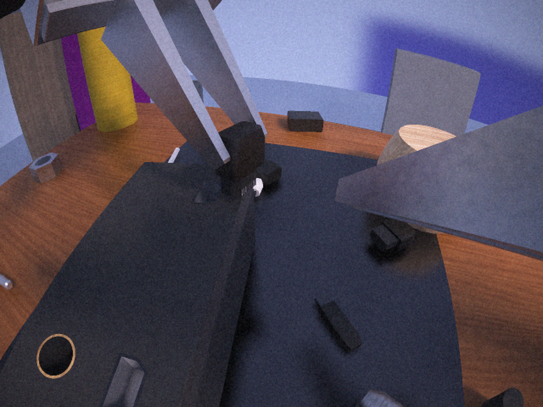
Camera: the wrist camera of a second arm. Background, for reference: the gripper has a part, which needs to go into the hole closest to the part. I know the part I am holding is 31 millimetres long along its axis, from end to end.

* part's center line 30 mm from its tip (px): [239, 132]

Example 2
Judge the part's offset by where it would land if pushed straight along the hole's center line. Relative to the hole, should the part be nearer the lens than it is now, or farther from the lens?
Farther

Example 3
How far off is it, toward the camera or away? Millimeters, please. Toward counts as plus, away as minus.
+6 mm
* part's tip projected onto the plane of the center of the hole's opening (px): [241, 195]

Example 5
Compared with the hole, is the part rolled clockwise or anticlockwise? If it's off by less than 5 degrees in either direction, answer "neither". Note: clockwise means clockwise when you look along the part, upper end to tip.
clockwise

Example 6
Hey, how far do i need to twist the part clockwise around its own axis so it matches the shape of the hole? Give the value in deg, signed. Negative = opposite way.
-25.2
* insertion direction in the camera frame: [-0.02, 0.78, 0.62]
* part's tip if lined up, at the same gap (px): [207, 184]
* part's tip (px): [241, 187]
